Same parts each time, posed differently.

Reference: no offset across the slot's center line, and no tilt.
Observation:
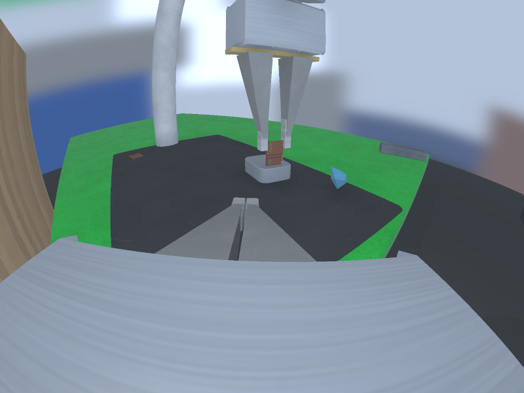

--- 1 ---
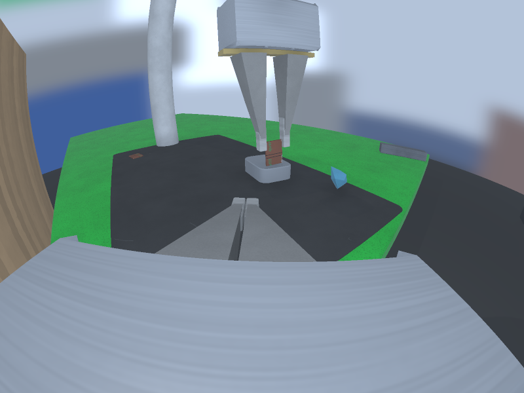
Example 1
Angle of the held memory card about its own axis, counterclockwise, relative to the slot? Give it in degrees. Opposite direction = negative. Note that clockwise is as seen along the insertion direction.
1
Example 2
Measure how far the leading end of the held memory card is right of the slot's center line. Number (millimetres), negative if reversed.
0.0
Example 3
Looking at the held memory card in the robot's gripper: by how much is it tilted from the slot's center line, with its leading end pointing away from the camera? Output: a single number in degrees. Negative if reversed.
2
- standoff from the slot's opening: 2.5 mm

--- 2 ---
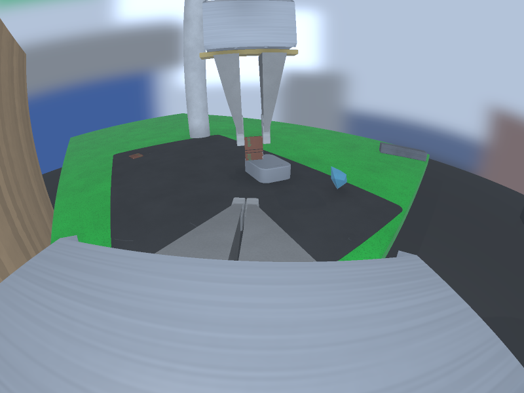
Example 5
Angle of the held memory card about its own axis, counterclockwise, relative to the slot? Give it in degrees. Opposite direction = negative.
-19
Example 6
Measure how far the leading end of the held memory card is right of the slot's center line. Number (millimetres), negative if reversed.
-26.2
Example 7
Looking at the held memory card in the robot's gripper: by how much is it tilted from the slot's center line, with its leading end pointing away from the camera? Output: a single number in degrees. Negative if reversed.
1
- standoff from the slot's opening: 5.0 mm

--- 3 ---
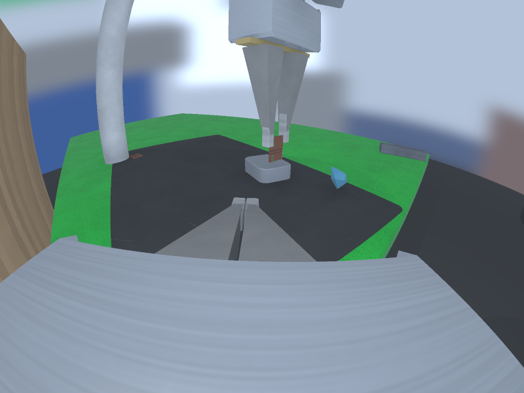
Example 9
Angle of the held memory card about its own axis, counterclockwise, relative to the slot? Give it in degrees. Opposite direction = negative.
17
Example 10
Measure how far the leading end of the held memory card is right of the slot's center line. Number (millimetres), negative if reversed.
1.8
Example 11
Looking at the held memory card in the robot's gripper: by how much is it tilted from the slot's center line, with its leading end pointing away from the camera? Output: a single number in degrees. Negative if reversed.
0
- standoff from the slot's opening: 7.8 mm

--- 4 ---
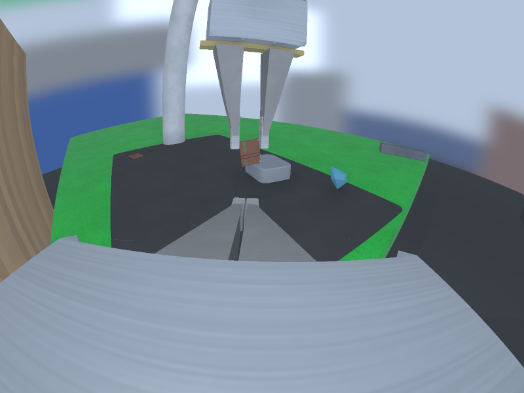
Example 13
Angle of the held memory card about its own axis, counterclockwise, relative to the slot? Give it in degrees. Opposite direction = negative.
-9
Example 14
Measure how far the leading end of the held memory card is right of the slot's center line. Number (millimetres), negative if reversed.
-28.7
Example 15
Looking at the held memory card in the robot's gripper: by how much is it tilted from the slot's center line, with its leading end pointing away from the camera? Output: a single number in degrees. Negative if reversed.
8
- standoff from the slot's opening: 7.4 mm

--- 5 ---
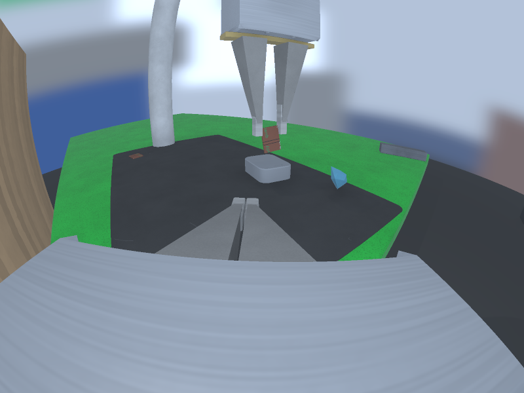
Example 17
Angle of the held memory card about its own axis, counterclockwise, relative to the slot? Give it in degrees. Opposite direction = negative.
1
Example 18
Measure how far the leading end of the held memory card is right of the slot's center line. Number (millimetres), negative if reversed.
-2.3
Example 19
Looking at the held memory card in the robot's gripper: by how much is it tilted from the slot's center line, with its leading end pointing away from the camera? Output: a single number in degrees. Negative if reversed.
-2
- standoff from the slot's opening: 19.8 mm

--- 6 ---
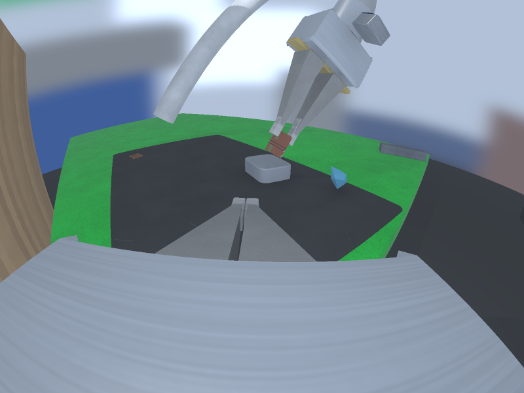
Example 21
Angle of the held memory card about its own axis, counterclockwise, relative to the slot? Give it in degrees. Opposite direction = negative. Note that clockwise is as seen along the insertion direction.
-30
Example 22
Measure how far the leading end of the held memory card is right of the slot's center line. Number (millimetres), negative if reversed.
-2.2
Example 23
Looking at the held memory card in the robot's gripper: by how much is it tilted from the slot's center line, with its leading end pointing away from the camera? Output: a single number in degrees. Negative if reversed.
-17
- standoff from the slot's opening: 15.4 mm

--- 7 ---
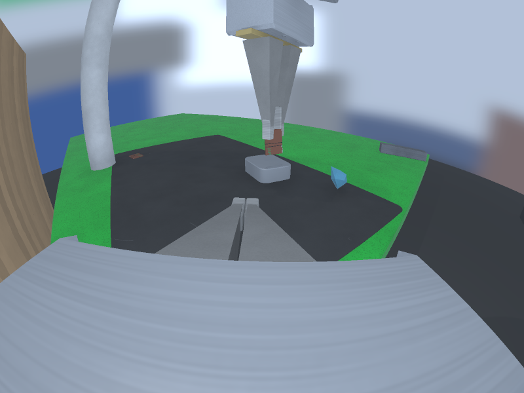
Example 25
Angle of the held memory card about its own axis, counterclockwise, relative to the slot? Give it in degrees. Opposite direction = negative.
-2
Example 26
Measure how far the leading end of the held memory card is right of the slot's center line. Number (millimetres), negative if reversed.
-0.4
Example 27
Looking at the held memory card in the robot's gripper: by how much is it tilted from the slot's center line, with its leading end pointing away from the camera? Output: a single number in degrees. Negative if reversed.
-4
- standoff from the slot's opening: 16.6 mm
